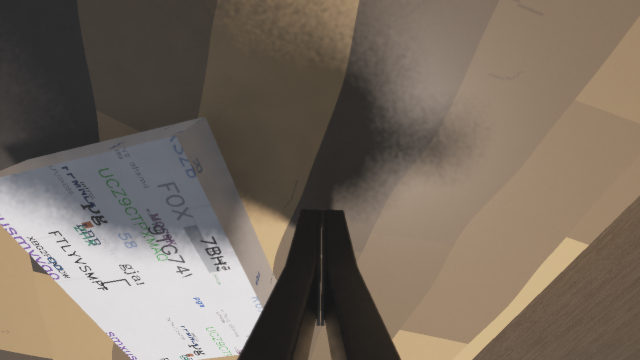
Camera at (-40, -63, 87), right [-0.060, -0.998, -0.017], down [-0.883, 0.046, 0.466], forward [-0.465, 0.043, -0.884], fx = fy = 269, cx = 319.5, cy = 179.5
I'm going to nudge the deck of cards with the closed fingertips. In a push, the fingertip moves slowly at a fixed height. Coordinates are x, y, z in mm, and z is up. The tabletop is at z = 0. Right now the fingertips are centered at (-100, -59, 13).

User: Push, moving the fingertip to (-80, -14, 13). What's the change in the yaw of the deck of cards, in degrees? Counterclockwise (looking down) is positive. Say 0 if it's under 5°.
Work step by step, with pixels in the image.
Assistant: The push goes from (321, 235) to (176, 190).
In the image, it goes mostly left.
The center of mass is at (166, 262). Projected to the push's height, it's at (161, 269).
The push's line passes above the center of mass.
Pushing left, above the center of mass, turns it counterclockwise.
Answer: 22
